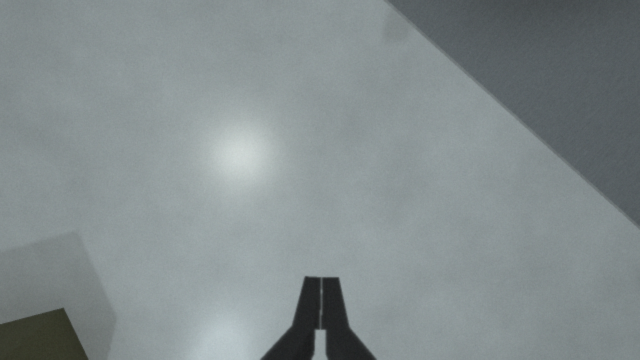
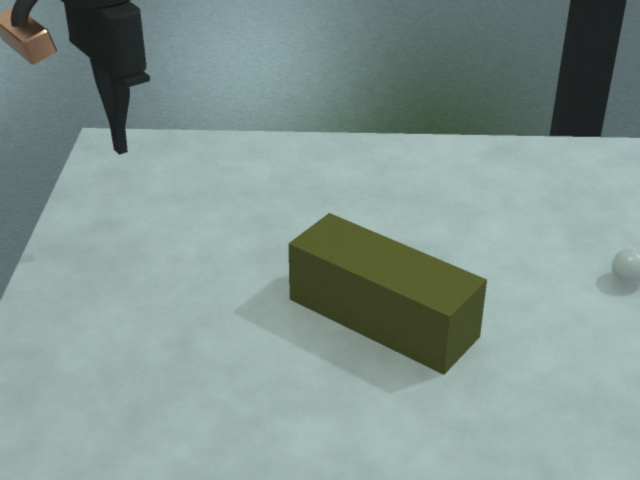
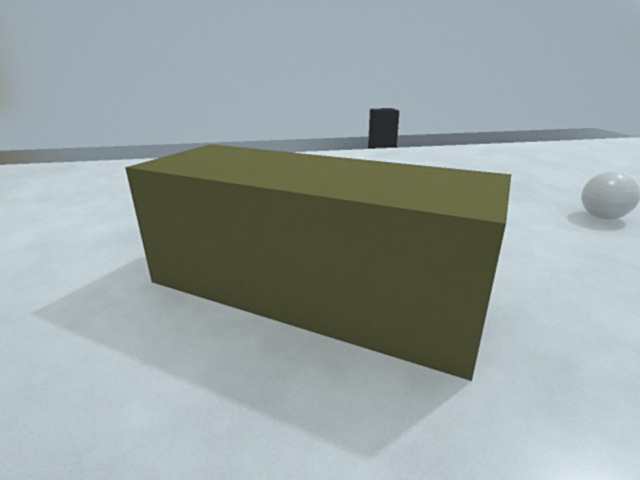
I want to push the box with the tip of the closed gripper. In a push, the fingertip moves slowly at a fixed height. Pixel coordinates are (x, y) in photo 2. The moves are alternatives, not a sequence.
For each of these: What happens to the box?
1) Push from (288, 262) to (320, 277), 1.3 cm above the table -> It slides along with almost no turn.
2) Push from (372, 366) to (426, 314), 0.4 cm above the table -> It slides, and turns counterclockwise by about 35° (seen from above).
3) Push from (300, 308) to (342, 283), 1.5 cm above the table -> It slides, and turns clockwise by about 20° (seen from above).
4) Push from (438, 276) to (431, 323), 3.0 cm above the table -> It slides, and turns clockwise by about 30° (seen from above).
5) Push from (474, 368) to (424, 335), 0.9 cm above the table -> It slides along with almost no turn.
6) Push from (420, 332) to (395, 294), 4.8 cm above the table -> It slides, and turns counterclockwise by about 10° (seen from above).
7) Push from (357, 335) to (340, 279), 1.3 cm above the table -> It slides, and turns clockwise by about 25° (seen from above).
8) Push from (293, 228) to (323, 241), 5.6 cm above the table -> It slides along with almost no turn.
